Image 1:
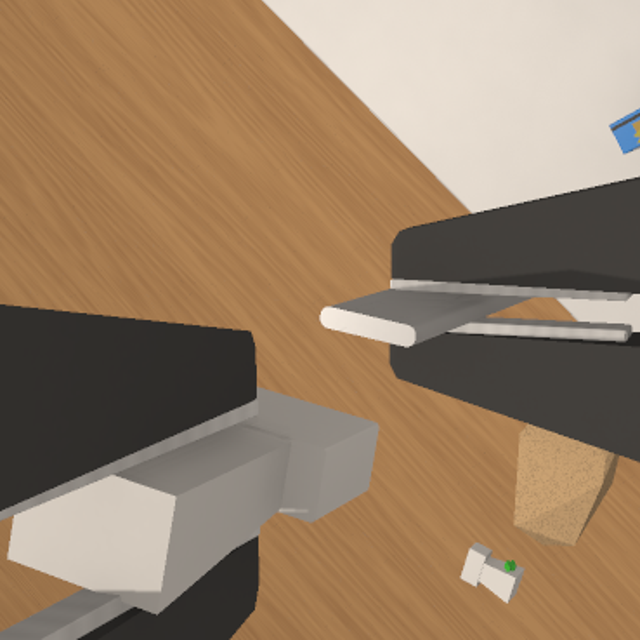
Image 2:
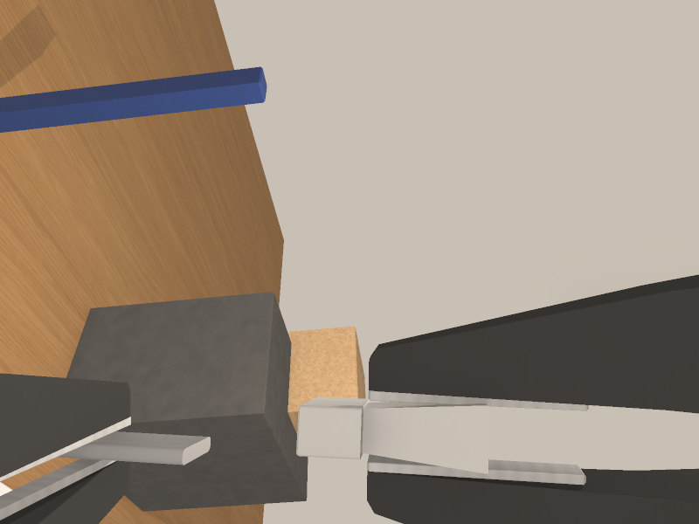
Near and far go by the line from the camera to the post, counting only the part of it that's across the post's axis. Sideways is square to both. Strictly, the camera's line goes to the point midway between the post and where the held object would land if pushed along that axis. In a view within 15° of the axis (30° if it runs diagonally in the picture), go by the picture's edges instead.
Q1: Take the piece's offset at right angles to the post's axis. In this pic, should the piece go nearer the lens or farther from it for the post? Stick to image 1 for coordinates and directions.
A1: Farther
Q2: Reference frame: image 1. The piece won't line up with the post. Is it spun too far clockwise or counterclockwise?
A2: It's spun 2° too far clockwise.
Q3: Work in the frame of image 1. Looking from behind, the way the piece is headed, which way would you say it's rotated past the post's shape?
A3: Clockwise.
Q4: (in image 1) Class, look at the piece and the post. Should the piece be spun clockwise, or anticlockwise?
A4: anticlockwise
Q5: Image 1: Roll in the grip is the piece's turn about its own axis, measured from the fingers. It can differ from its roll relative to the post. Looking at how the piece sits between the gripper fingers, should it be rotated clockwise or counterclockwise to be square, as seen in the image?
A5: Counterclockwise
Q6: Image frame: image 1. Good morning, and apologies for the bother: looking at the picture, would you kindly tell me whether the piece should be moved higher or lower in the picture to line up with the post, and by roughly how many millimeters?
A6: Higher, by 9.4 mm
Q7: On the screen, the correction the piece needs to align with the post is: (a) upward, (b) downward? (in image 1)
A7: (a) upward
